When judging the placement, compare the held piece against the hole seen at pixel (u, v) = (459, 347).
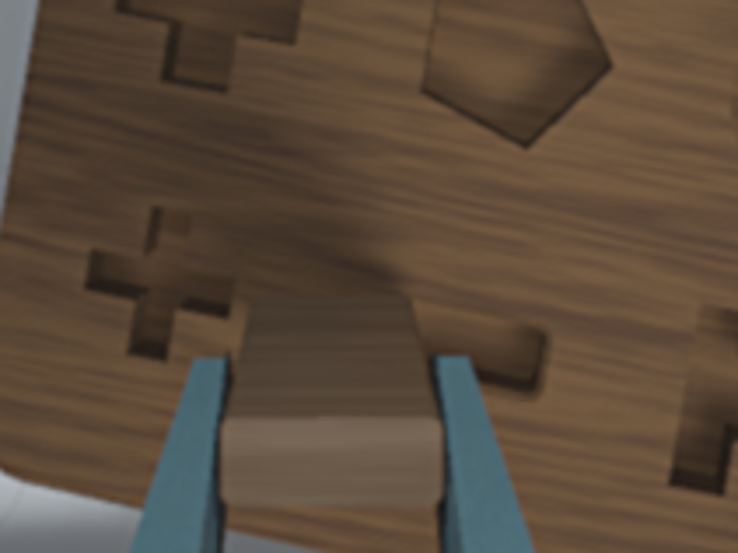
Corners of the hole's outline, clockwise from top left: (385, 296), (547, 330), (535, 397), (373, 363)
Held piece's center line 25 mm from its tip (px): (331, 375)
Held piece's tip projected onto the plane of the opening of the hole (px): (336, 317)
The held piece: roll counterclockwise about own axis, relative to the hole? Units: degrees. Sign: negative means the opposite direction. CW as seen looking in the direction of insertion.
9.9
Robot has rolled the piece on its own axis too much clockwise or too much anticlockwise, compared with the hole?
anticlockwise
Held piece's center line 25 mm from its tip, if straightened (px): (306, 372)
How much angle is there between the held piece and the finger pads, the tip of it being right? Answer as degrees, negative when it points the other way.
0.0
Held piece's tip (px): (331, 325)
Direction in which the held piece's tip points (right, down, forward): [-0.01, 0.00, 1.00]
